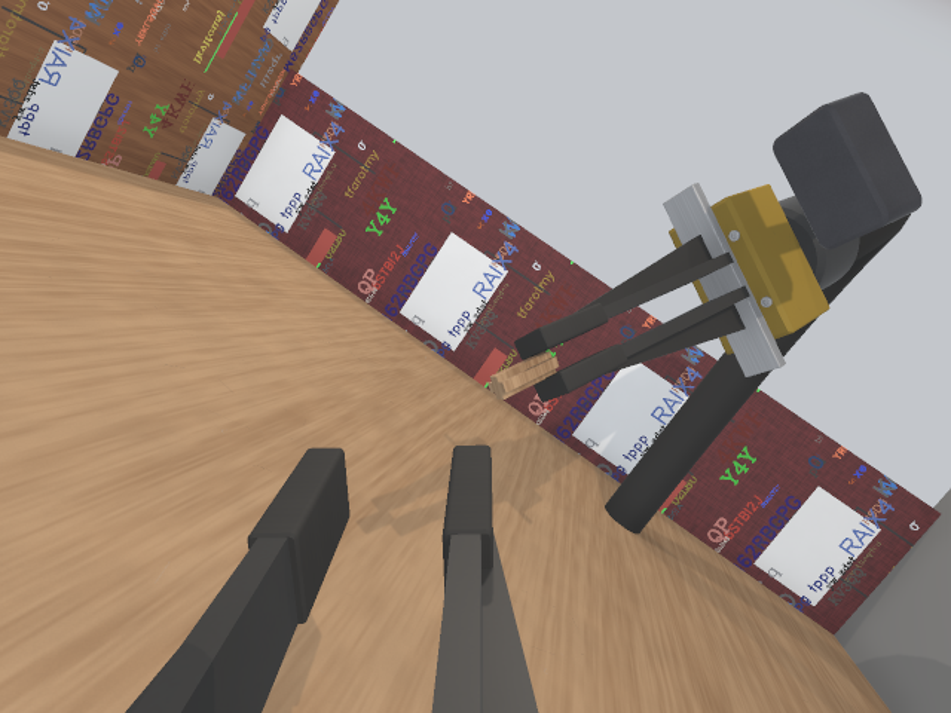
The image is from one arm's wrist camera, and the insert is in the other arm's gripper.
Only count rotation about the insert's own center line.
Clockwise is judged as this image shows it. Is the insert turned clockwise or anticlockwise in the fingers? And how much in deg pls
clockwise, 14 deg

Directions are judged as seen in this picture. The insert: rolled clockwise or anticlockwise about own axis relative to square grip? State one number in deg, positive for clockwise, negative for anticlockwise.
+14

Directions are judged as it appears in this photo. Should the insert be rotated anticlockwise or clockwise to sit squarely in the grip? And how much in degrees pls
anticlockwise, 14 deg
